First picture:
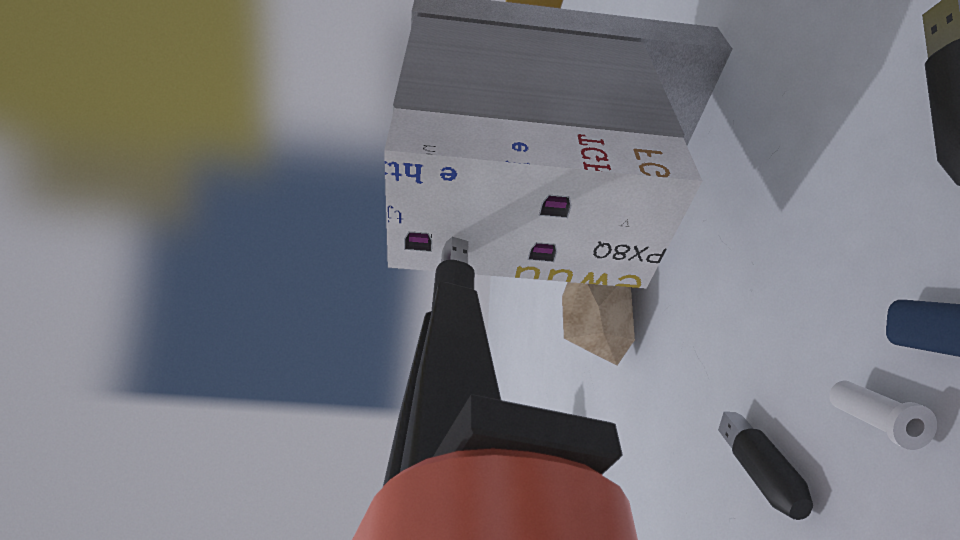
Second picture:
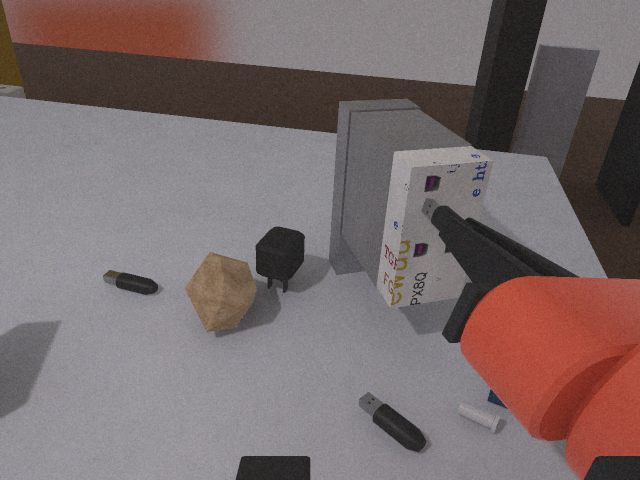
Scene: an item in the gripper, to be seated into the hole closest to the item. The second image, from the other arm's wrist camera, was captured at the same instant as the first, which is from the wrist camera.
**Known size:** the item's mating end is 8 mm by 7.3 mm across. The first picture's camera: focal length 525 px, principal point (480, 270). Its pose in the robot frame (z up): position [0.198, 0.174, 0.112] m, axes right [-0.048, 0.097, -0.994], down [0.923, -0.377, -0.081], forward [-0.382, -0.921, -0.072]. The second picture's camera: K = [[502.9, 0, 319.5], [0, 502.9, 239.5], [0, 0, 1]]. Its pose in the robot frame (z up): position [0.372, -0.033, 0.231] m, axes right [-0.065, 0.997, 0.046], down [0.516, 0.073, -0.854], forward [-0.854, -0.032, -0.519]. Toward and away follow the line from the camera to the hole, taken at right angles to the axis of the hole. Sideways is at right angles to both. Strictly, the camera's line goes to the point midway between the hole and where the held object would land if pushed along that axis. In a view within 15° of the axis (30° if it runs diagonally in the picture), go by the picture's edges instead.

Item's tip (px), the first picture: (456, 246)
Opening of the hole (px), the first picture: (418, 241)
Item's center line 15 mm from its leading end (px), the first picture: (454, 278)
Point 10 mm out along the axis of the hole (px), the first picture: (415, 263)
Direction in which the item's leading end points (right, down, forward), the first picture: [0.01, -0.70, 0.71]
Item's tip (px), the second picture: (428, 205)
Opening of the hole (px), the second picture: (432, 183)
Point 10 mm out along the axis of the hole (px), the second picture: (441, 191)
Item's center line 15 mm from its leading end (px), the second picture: (443, 217)
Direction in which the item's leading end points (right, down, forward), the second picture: [-0.33, -0.50, 0.80]
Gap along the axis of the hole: 0.3 mm
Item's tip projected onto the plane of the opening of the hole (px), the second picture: (428, 204)
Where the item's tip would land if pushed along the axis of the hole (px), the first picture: (456, 245)
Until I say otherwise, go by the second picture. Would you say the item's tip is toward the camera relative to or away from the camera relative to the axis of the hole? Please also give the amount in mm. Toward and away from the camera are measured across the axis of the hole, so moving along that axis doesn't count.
Away, 8.3 mm
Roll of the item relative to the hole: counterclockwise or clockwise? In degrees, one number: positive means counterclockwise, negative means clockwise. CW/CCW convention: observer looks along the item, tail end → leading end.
-14
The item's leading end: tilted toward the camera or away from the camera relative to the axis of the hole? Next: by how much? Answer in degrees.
Toward, 2°
